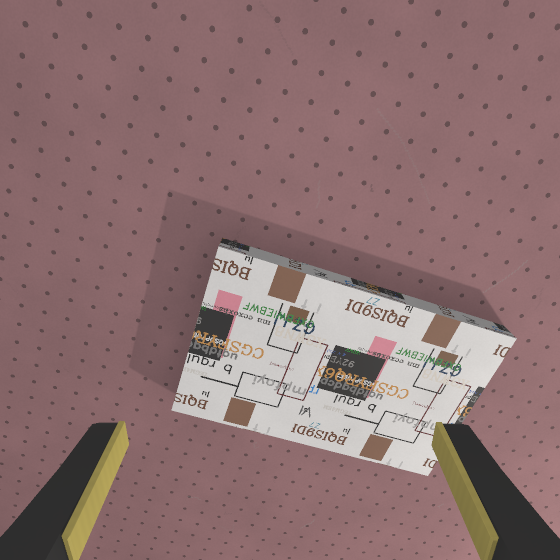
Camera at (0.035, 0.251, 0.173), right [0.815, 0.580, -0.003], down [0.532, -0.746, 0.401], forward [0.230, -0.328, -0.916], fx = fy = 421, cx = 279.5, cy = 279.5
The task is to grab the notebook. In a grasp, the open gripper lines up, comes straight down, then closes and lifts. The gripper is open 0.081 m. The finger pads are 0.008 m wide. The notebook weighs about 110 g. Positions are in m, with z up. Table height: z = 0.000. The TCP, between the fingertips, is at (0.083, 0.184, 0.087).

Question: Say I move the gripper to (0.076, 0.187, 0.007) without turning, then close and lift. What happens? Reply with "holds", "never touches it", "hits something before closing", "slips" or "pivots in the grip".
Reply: hits something before closing

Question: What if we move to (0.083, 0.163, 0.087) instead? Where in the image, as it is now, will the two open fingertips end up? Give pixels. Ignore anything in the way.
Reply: (94, 480) and (382, 481)

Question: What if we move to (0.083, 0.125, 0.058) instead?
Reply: (79, 476) and (297, 476)
